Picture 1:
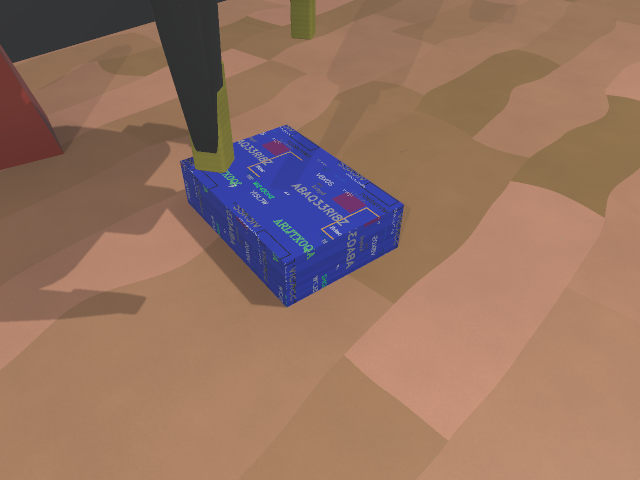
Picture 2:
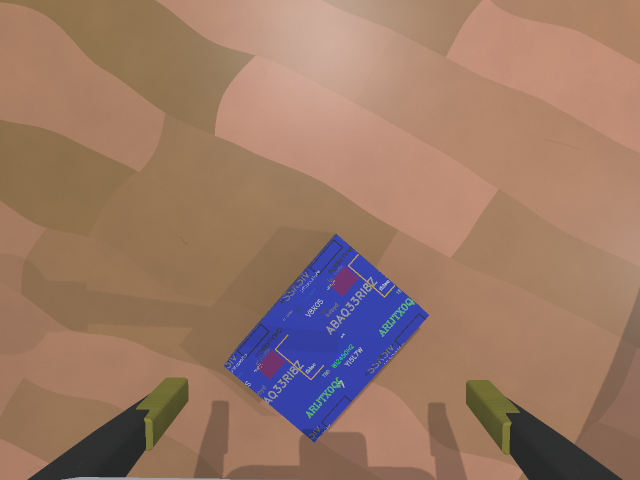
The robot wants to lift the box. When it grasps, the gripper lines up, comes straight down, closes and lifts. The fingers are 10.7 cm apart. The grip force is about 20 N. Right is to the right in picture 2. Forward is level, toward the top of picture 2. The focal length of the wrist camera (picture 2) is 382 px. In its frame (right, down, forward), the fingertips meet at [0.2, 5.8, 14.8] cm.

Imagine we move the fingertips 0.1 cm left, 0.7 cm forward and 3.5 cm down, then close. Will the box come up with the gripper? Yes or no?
No

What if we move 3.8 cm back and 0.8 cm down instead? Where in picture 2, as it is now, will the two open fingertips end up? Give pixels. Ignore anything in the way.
[197, 470] and [456, 474]

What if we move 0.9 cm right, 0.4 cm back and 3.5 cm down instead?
[233, 364] and [457, 366]

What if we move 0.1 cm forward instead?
[188, 388] and [465, 390]

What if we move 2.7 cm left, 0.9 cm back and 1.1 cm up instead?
[105, 425] and [400, 428]

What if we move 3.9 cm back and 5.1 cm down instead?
[225, 418] and [428, 420]

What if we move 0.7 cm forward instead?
[188, 372] and [465, 374]

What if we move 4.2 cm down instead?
[218, 352] and [434, 353]
